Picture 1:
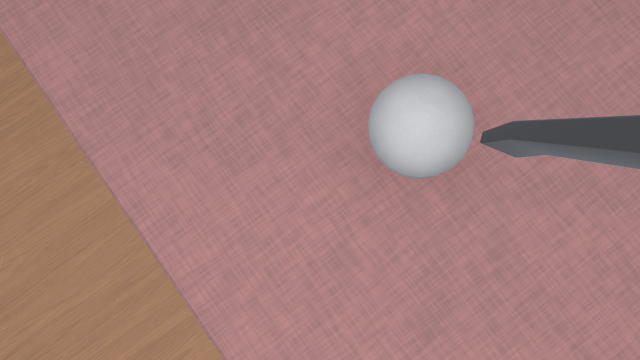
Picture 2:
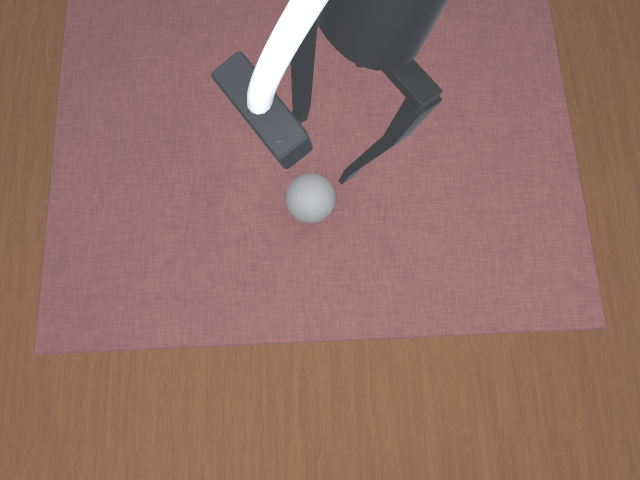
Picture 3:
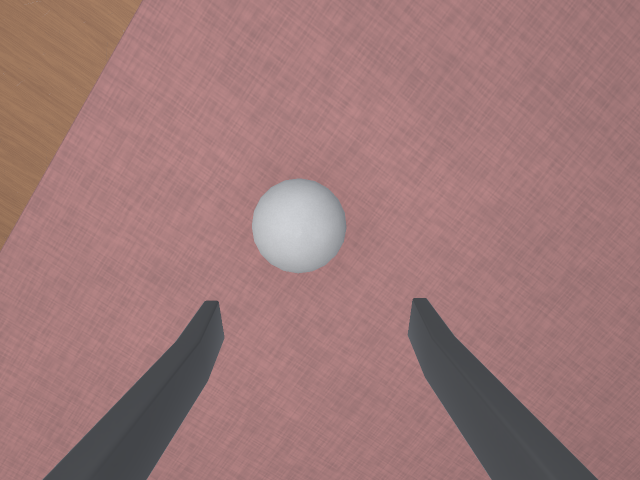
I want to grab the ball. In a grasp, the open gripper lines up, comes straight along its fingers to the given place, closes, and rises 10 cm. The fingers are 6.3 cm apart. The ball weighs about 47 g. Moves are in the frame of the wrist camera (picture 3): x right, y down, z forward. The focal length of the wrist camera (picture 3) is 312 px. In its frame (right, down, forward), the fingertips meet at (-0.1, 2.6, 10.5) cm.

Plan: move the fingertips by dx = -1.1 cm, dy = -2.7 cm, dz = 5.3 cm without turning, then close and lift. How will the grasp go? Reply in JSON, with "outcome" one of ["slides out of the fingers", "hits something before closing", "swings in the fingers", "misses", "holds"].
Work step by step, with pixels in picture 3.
Open fingertips: (232, 238) and (357, 237)
Their height above the table: 4.9 cm
Way in: clear.
The fingers overlap it by 0.4 cm from their tips.
They meet a corner or a slope.
That's too steep for friction to hold.
Answer: {"outcome": "slides out of the fingers"}

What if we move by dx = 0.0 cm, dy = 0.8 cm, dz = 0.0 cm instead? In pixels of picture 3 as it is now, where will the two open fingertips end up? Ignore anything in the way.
(221, 345) and (409, 342)

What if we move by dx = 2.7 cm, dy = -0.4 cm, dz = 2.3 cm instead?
(305, 296) and (459, 294)
